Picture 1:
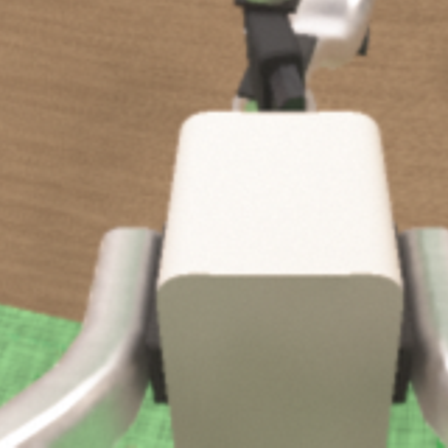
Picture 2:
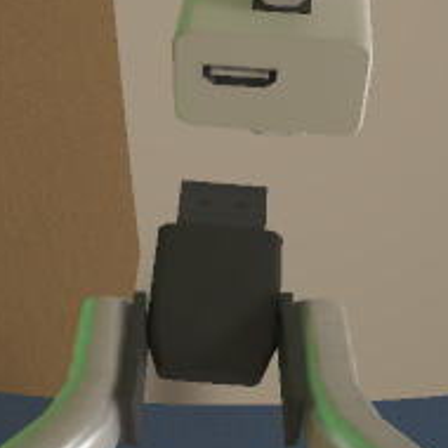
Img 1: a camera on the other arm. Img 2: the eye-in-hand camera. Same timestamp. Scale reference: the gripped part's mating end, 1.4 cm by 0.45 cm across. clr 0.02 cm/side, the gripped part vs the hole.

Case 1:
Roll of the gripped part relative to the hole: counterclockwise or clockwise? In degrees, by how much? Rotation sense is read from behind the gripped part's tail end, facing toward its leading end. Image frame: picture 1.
Clockwise, 4°
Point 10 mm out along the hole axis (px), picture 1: x=295, y=208
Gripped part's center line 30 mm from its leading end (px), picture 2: x=210, y=359
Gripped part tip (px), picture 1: x=294, y=130

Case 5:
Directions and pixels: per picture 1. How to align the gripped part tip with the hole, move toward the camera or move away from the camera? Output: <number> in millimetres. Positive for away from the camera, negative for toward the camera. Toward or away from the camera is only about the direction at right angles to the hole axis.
0.0
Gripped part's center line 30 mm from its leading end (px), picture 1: x=263, y=32
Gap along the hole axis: 29.5 mm
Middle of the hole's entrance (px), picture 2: x=239, y=76
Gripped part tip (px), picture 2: x=223, y=189

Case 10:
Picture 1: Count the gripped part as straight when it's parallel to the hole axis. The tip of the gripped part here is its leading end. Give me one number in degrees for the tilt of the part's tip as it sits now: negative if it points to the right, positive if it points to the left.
-10°

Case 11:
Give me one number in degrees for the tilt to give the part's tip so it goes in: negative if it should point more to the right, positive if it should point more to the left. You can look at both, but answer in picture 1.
+10°
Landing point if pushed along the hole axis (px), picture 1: x=297, y=254

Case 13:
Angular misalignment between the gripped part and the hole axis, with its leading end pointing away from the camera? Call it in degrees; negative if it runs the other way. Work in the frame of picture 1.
3
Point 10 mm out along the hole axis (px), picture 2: x=234, y=111
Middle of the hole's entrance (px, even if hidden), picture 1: x=296, y=254
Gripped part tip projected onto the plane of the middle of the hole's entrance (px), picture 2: x=239, y=76

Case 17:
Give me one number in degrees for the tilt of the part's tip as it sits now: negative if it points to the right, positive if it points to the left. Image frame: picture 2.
+3°

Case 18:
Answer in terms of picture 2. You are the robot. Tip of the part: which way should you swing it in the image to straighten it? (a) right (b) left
a
